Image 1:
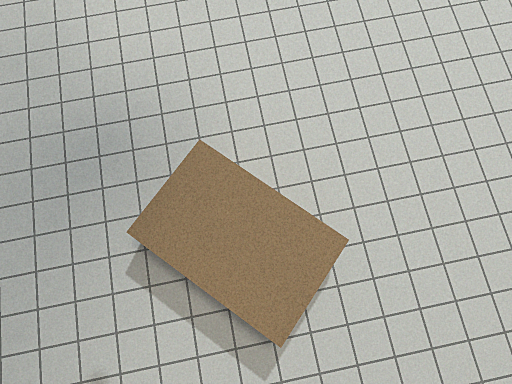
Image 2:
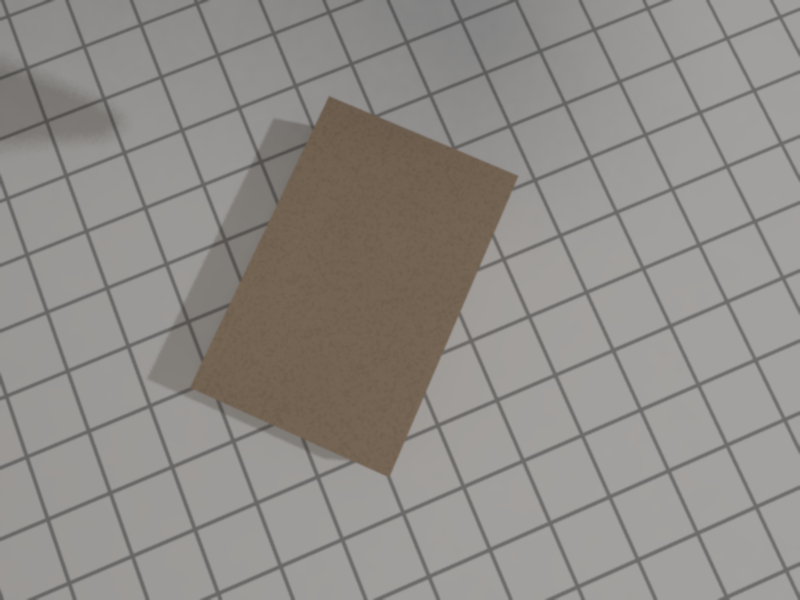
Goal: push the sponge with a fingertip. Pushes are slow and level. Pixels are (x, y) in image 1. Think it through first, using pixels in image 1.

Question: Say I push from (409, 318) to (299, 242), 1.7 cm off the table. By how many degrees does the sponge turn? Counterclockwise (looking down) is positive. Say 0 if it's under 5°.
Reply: Center of mass: (238, 238)
Looking along the push, its line passes 1.6 cm right of the center of mass.
Pushing on the right turns it counterclockwise.
Answer: 7
